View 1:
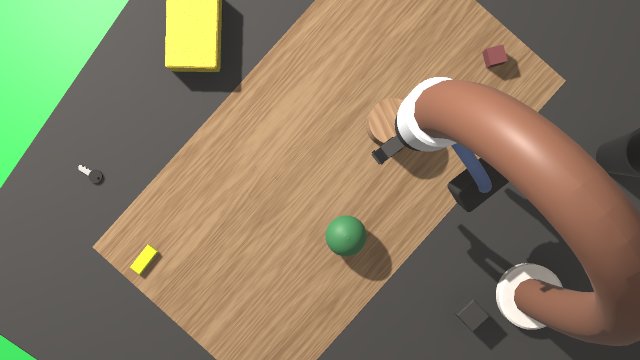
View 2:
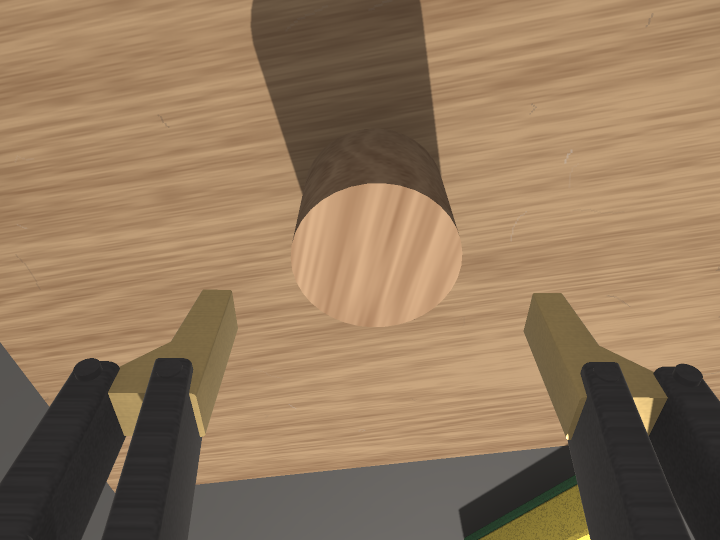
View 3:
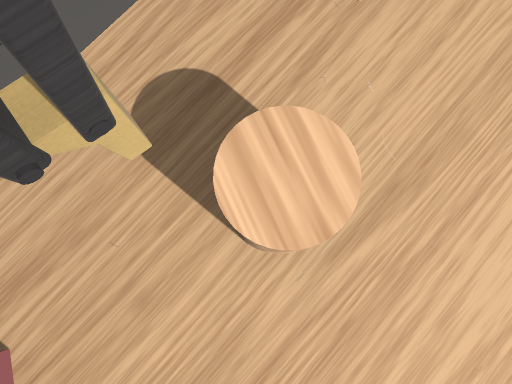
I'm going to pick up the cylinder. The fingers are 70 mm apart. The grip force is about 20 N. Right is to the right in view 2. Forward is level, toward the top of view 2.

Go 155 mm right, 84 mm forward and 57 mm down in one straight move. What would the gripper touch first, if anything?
Nothing
